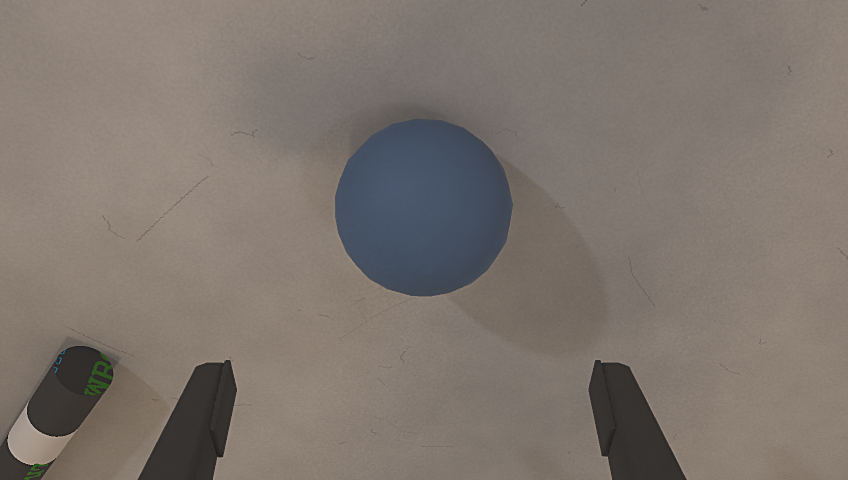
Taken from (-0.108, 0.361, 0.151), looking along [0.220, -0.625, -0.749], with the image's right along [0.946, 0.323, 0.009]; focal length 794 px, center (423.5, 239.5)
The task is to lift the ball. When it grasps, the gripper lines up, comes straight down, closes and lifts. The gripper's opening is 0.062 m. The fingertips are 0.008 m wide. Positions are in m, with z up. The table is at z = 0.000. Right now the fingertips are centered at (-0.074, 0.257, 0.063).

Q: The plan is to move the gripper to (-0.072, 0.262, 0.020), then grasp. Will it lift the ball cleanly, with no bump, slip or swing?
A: Yes
